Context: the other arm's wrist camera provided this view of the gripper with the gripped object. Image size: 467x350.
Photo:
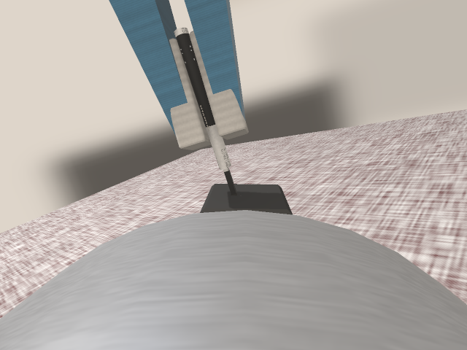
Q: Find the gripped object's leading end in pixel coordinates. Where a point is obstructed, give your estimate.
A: (234, 193)
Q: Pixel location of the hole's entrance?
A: (234, 194)
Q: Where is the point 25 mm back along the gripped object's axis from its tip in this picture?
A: (214, 132)
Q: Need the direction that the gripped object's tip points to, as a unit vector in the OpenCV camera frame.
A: [0.30, 0.93, 0.21]
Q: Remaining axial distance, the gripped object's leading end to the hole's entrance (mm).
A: 0 mm
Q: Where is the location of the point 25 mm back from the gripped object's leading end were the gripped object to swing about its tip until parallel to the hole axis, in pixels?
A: (234, 129)
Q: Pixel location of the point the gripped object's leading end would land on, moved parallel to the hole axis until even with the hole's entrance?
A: (234, 194)
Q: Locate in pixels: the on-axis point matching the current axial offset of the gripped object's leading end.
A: (234, 193)
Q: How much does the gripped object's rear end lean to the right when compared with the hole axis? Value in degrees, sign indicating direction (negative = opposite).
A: -18
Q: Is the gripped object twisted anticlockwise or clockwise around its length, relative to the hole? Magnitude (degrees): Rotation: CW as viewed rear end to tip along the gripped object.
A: Hard to tell from this view: probably between 22 degrees clockwise and 29 degrees anticlockwise. A closer look or another angle would help.
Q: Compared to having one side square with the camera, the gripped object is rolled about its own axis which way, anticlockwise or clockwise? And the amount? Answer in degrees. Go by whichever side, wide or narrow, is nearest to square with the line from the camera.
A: Unclear from this view: somewhere between 41 degrees clockwise and 10 degrees anticlockwise. A closer look or another angle would help.
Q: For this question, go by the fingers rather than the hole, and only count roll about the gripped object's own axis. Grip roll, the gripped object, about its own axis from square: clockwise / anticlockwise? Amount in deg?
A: Hard to tell from this view: somewhere between 44 degrees clockwise and 8 degrees anticlockwise. A closer look or another angle would help.
